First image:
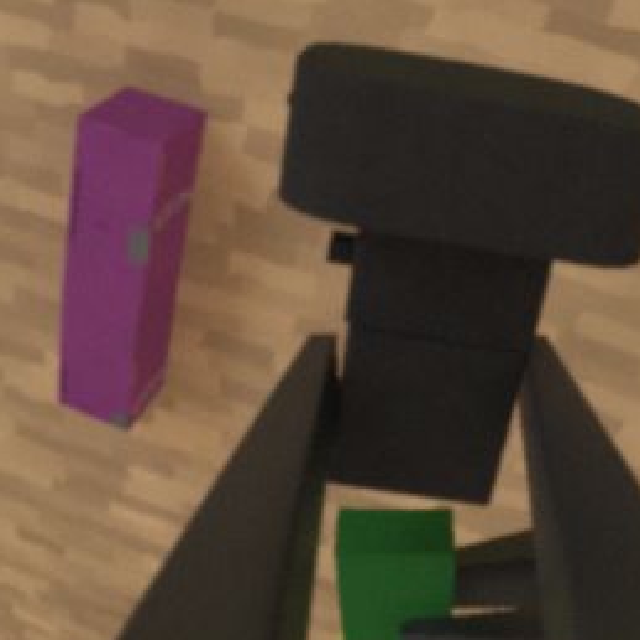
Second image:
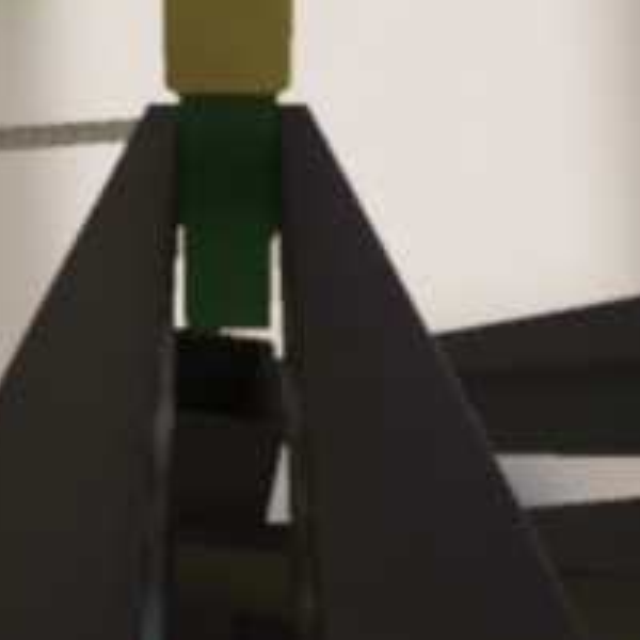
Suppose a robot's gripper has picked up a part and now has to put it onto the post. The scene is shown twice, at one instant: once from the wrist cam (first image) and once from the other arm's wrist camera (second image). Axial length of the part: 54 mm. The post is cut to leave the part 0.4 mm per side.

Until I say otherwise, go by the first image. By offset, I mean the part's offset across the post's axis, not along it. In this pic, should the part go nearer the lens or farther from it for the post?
Nearer

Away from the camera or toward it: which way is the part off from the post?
away

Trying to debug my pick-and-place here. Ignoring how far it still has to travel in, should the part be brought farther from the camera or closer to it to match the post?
Closer

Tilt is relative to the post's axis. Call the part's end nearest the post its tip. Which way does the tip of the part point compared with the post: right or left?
Left

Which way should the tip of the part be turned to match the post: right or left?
Right

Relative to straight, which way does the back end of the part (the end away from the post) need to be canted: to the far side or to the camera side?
Camera side

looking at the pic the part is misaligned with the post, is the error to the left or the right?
to the right
